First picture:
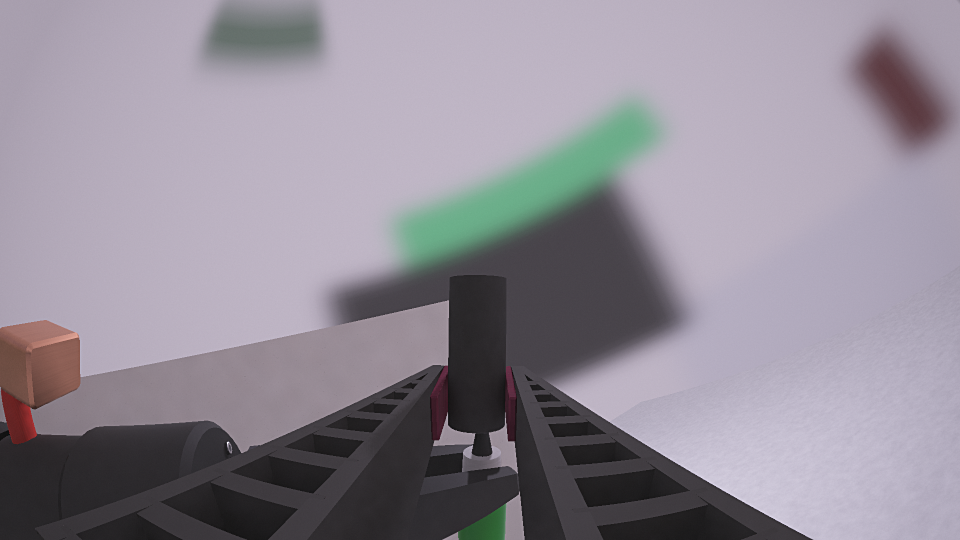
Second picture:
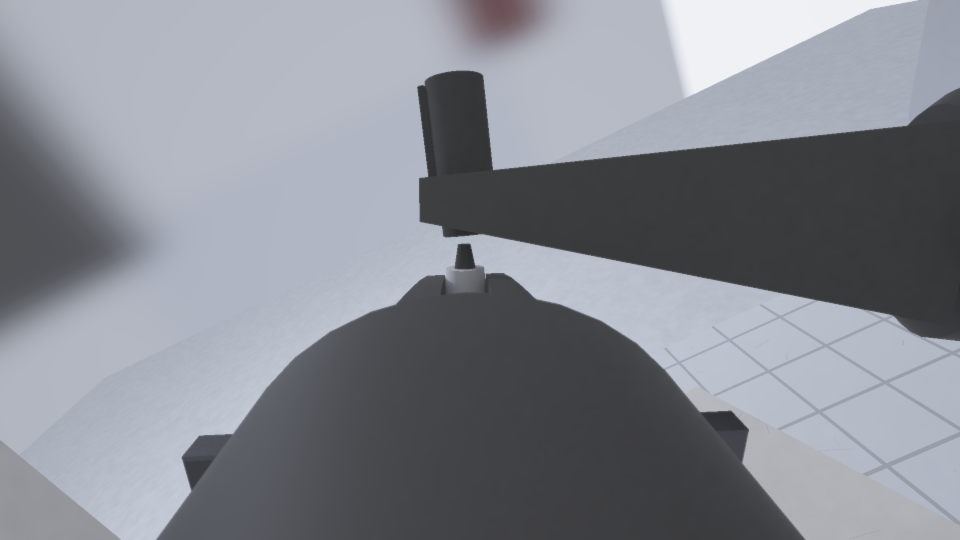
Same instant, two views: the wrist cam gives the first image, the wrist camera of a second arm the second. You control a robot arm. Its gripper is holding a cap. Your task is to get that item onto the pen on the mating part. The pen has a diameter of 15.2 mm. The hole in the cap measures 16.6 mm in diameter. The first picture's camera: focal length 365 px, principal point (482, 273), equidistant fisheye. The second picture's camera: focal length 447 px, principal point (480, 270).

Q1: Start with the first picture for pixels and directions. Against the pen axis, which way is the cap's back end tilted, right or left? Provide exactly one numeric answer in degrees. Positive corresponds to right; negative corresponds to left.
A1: 0

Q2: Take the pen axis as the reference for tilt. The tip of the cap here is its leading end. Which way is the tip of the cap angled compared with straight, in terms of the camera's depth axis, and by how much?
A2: Toward the camera, 5°

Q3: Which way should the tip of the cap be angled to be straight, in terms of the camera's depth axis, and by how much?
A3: Away from the camera, 5°

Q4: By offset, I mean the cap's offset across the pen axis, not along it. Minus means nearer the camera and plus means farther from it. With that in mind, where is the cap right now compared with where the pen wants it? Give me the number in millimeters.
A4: -3.6 mm

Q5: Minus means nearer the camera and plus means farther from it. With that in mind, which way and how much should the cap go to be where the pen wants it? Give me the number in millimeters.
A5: +3.6 mm

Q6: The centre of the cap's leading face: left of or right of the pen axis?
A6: left

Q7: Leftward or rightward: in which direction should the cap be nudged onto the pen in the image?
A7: Rightward
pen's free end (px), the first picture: (482, 431)
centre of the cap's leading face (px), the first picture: (476, 425)
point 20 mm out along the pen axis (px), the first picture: (482, 378)
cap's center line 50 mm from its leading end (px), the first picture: (478, 280)
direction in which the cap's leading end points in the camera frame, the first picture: [-0.01, 0.99, -0.13]
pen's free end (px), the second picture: (464, 244)
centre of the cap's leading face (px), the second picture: (471, 233)
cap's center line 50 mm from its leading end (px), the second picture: (454, 82)
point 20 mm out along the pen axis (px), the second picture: (462, 186)
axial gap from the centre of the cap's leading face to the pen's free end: 3.9 mm
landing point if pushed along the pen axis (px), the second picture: (471, 245)
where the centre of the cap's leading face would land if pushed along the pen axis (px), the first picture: (476, 435)

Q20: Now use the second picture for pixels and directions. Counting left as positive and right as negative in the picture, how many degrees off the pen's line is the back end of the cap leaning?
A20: 5°
